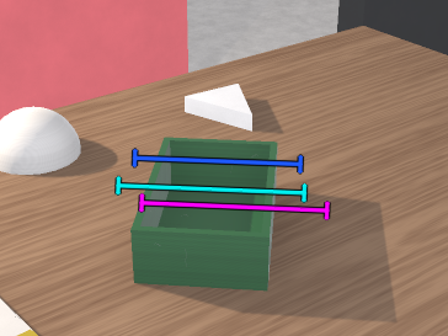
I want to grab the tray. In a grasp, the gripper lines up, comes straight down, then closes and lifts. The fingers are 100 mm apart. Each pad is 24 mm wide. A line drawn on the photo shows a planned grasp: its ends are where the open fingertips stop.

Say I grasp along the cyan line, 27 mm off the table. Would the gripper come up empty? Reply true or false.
false
